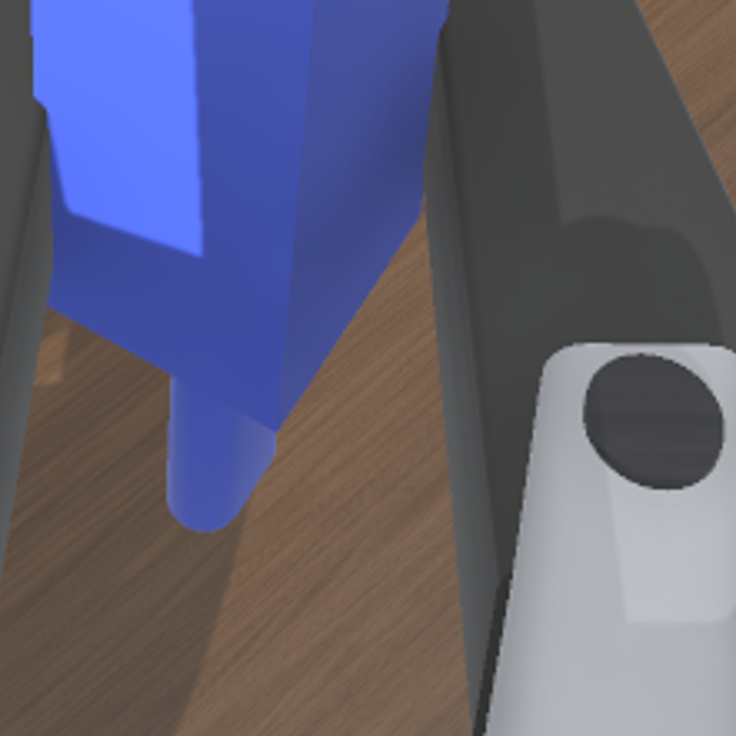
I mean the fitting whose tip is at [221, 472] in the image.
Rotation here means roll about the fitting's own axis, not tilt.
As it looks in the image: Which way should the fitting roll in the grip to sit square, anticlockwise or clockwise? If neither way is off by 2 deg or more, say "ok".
Anticlockwise
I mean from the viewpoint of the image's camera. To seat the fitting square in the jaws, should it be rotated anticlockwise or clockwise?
Anticlockwise
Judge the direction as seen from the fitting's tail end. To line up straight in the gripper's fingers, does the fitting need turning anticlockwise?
Yes
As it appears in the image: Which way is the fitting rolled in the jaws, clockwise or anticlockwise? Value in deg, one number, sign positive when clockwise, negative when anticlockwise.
30
